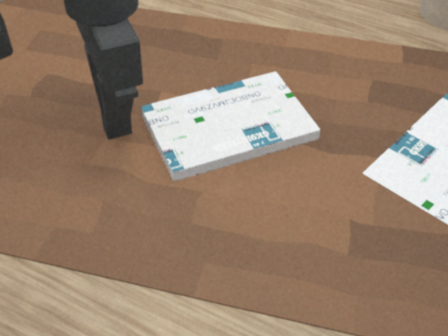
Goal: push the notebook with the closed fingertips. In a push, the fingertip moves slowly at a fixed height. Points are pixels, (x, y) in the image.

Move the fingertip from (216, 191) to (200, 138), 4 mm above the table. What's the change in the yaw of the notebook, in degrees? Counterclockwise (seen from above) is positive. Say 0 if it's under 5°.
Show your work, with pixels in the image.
In the image, it goes mostly up.
The center of mass is at (228, 122).
The push's line passes left of the center of mass.
Pushing up, left of the center of mass, turns it clockwise.
Answer: -19
